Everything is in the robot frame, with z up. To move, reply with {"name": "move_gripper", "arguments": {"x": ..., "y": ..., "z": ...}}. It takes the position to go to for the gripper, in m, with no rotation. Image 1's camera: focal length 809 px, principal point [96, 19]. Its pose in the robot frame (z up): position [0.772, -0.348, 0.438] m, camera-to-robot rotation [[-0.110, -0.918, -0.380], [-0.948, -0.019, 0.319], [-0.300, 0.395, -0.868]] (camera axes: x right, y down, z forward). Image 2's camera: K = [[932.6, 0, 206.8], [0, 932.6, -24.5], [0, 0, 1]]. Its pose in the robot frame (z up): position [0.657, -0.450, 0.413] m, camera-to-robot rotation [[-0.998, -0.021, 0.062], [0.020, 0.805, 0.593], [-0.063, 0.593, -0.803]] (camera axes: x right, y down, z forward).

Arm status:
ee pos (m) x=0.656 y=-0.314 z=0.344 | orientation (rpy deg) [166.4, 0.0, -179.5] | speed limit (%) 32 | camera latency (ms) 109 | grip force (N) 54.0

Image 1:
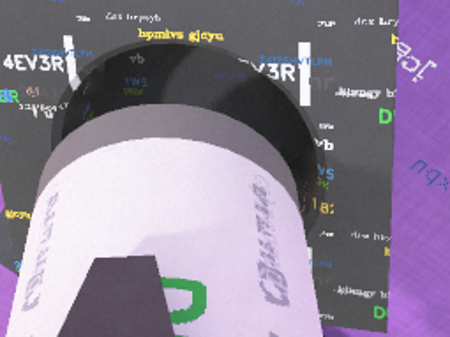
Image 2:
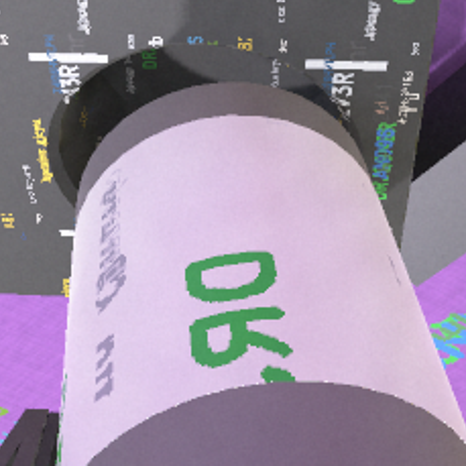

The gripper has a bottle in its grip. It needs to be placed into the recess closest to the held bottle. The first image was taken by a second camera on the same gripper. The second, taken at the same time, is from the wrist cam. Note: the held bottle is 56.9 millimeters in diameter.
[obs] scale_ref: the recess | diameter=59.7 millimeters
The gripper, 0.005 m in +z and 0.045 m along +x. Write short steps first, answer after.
Now at x=0.656 y=-0.314 z=0.344
Move by x=0.045 y=0.000 z=0.005
x: 0.656 + 0.045 = 0.701
y: -0.314 + 0.000 = -0.314
z: 0.344 + 0.005 = 0.349
So: {"name": "move_gripper", "arguments": {"x": 0.701, "y": -0.314, "z": 0.349}}
